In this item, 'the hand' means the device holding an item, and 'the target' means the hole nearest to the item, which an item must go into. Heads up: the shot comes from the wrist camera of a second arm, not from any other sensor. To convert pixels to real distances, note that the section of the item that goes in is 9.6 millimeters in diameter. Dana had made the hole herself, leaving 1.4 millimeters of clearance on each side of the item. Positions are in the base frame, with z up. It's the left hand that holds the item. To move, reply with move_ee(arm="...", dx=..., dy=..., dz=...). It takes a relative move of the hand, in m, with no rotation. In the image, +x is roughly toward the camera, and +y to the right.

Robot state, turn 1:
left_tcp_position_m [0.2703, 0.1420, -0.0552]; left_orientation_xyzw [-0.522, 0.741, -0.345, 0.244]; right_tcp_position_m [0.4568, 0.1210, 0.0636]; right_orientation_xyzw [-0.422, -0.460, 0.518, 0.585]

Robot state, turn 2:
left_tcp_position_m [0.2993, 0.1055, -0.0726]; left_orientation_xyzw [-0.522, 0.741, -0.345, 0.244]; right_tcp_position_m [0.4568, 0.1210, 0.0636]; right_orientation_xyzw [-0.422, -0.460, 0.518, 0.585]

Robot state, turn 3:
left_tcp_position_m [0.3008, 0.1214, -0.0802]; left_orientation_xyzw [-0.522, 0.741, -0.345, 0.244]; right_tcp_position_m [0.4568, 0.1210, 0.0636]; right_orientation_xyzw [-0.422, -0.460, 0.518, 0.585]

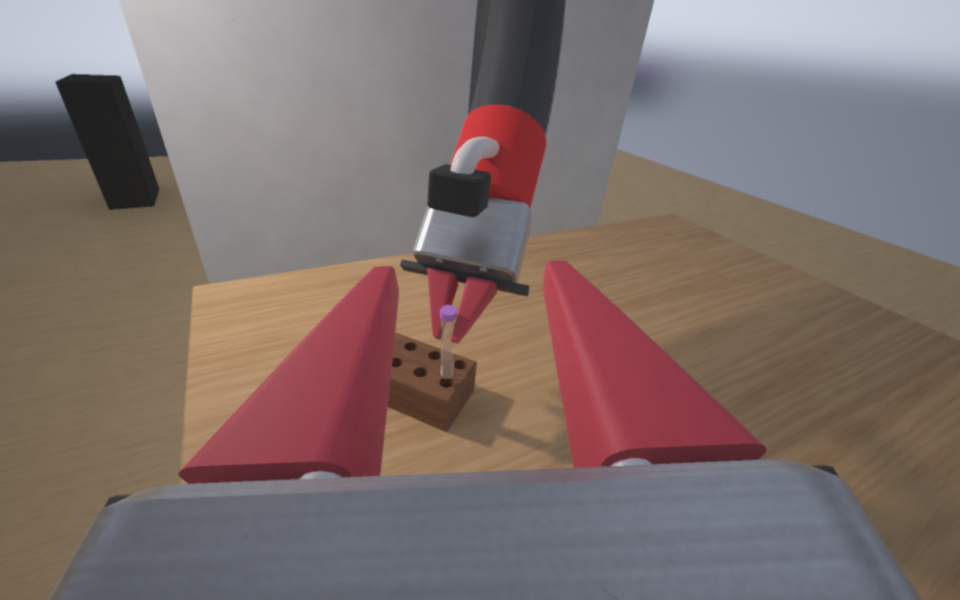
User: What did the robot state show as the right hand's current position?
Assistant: [0.4568, 0.1210, 0.0636]
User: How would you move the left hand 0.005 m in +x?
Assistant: move_ee(arm="left", dx=0.0050, dy=0.0000, dz=0.0000)
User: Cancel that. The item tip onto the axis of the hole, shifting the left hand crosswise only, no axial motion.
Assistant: move_ee(arm="left", dx=-0.0013, dy=-0.0001, dz=0.0000)
